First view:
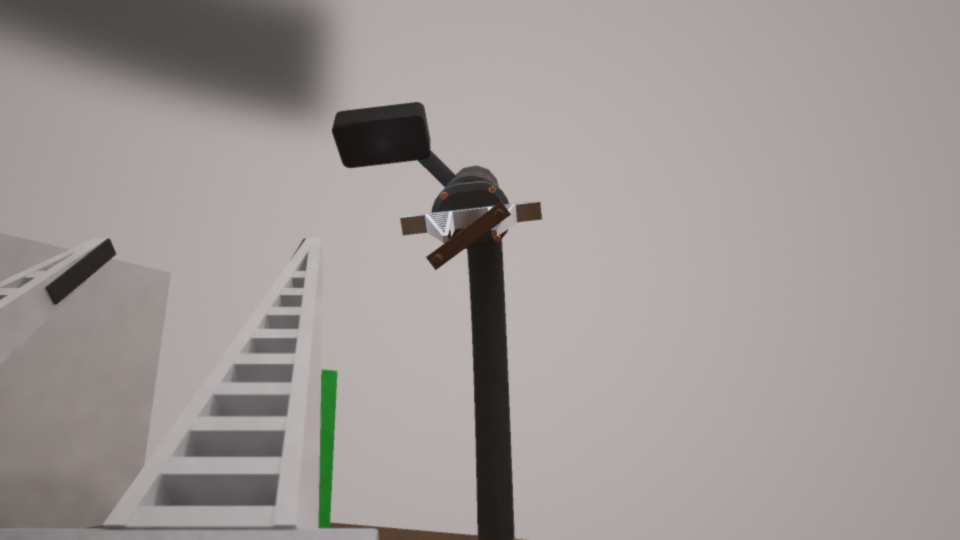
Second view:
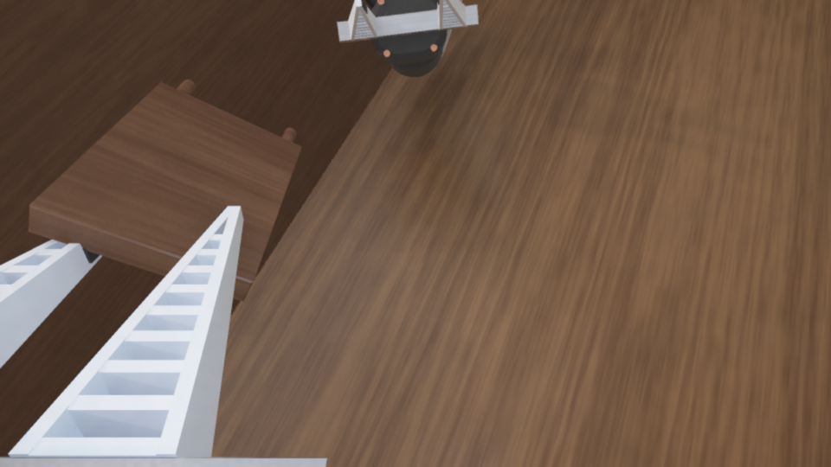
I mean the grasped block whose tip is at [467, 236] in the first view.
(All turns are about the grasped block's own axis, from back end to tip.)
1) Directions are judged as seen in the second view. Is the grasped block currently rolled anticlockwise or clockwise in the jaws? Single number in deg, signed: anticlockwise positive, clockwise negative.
-30
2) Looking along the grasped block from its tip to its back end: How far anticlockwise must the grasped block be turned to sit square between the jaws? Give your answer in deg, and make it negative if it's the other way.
-30
